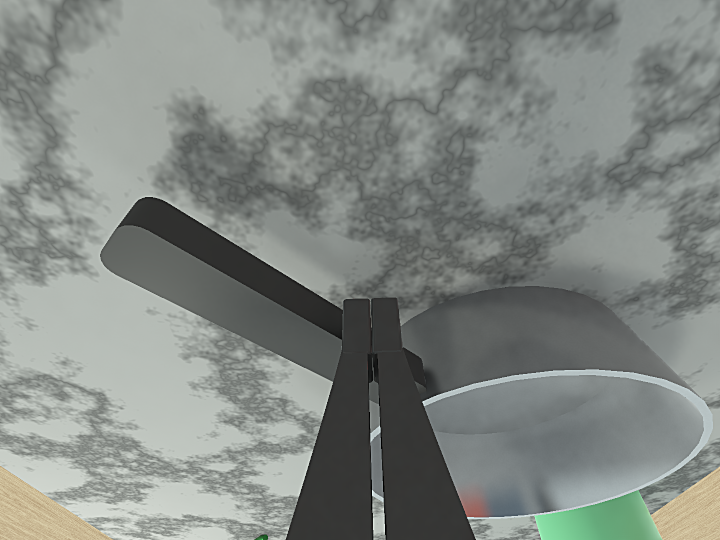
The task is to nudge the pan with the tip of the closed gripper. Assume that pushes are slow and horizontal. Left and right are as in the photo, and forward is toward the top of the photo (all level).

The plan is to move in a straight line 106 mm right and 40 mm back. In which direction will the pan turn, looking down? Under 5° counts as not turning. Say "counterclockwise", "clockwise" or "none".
clockwise
